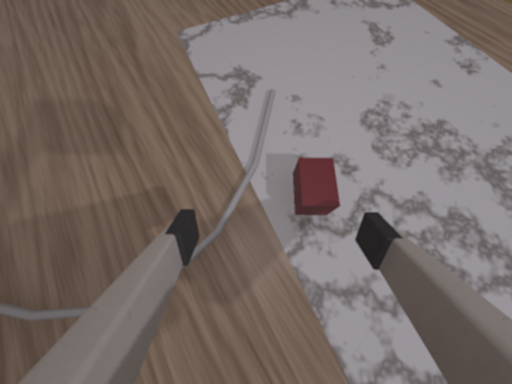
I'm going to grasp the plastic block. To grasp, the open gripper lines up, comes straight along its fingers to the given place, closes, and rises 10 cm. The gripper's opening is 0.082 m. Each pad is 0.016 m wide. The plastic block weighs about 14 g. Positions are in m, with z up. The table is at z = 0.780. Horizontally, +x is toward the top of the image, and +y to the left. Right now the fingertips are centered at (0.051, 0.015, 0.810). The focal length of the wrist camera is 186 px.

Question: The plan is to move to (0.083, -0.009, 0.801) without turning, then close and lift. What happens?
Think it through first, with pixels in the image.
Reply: Open fingertips: (246, 174) and (379, 176)
Their height above the table: 0.021 m
Way in: clear.
The fingers overlap it by 0.012 m from their tips.
Width at the pads: 0.021 m
Once gripped, the pads press on it head-on.
Weight: about 14 g
Center of mass: (313, 187)
The pads can hold that.
Answer: It's held firmly, and lifts cleanly.

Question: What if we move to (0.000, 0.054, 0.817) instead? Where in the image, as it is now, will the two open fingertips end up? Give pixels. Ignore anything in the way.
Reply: (76, 353) and (291, 359)

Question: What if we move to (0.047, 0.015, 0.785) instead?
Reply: (209, 237) and (339, 240)

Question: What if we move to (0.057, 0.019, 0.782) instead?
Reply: (206, 222) and (329, 224)

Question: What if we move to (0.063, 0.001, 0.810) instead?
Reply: (226, 201) and (380, 203)

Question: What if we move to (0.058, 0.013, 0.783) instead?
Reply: (213, 221) and (337, 223)

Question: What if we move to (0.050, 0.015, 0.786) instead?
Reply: (208, 232) and (339, 235)
